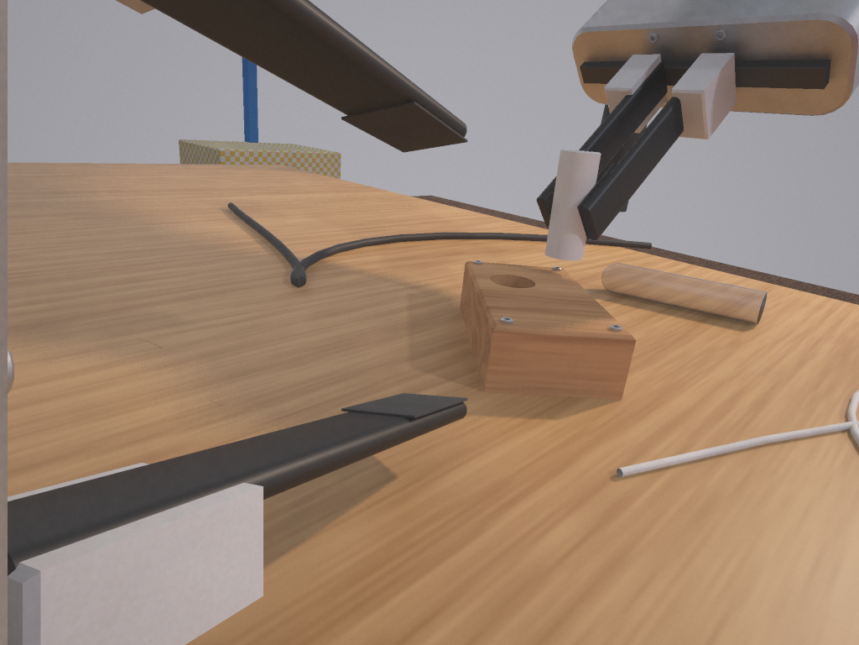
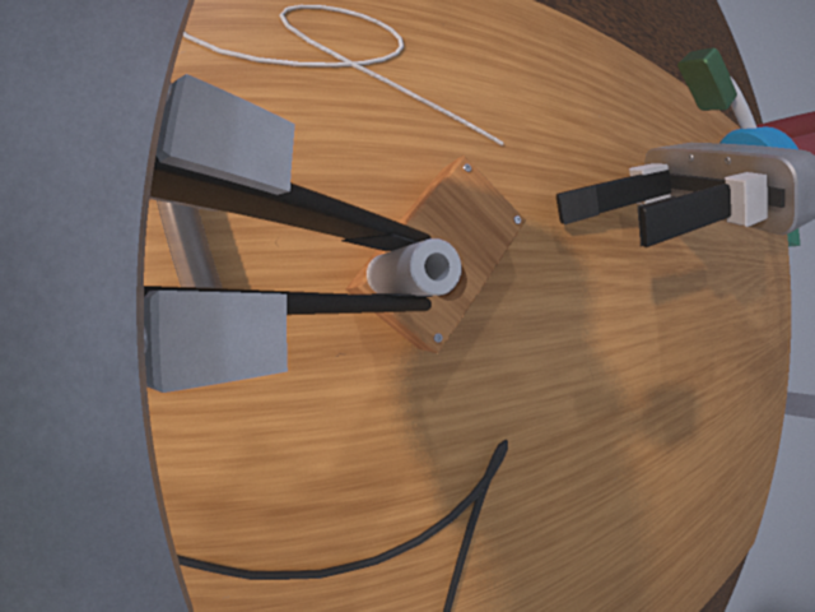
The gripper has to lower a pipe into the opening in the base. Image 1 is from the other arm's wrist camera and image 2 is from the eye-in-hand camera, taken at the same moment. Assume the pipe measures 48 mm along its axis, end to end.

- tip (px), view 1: (563, 256)
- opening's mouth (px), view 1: (512, 281)
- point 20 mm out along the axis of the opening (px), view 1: (519, 236)
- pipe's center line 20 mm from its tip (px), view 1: (570, 213)
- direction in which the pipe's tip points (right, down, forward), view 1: [-0.08, 0.94, 0.33]
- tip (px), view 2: (386, 274)
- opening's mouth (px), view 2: (449, 279)
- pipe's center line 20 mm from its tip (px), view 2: (404, 271)
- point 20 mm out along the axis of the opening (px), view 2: (471, 277)
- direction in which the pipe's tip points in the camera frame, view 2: [-0.38, -0.02, 0.93]
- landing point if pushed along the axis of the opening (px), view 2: (380, 276)
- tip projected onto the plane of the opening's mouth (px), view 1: (560, 272)

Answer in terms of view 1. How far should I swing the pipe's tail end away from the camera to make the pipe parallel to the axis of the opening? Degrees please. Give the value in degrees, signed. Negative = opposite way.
-1

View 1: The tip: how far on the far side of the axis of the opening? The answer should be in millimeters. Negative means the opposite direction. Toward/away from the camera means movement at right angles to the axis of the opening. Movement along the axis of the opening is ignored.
27

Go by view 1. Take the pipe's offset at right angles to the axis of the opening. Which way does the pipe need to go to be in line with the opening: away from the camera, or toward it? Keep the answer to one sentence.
It needs to go toward the camera.

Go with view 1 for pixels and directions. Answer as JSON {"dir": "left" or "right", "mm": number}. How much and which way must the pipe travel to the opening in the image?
{"dir": "left", "mm": 21}

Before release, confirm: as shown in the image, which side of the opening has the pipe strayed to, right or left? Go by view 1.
Right

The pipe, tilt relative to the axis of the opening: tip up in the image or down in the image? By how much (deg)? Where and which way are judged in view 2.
up, 1°

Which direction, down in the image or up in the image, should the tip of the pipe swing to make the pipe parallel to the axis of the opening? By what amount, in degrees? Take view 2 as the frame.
down, 1°
